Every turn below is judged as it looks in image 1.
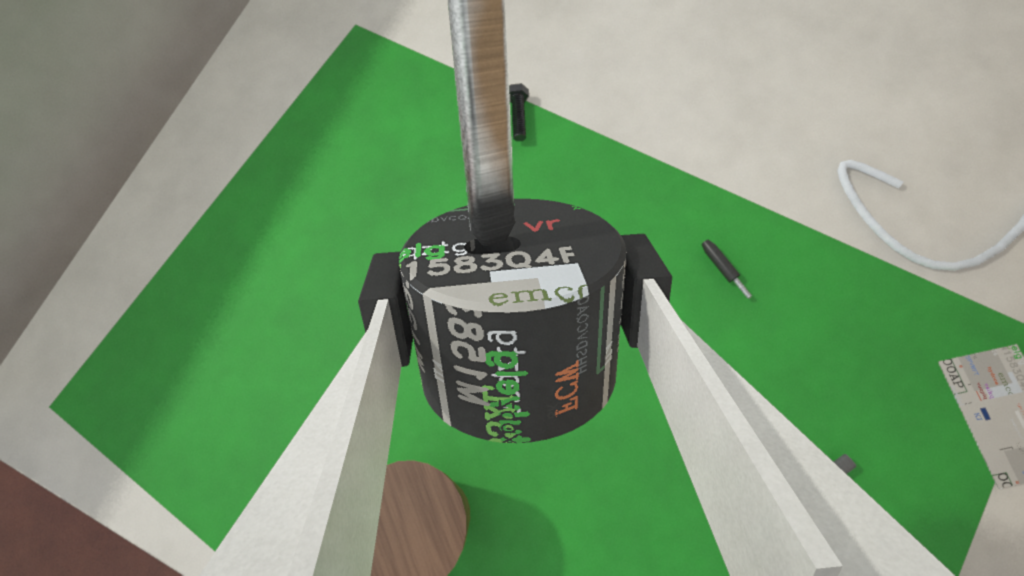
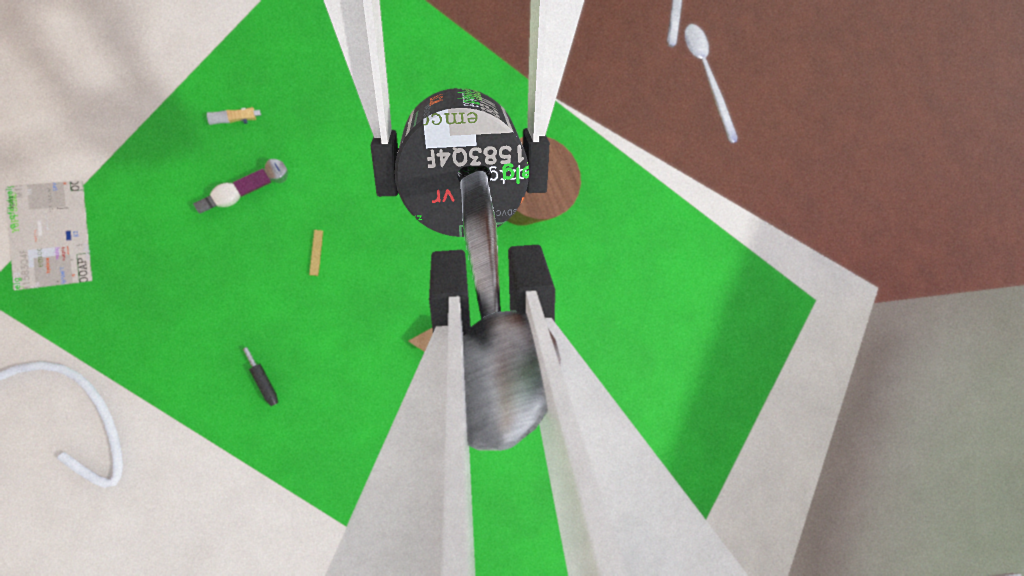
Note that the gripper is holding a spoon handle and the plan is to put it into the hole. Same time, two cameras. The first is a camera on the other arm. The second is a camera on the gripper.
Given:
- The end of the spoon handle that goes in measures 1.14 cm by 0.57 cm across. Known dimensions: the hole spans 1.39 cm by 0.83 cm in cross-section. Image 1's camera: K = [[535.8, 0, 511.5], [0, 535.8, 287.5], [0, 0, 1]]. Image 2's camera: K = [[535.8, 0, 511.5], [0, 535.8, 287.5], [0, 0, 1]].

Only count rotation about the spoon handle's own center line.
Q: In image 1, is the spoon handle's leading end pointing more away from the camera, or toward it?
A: Away
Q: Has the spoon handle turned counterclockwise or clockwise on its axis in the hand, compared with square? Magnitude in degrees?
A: Counterclockwise, 22°
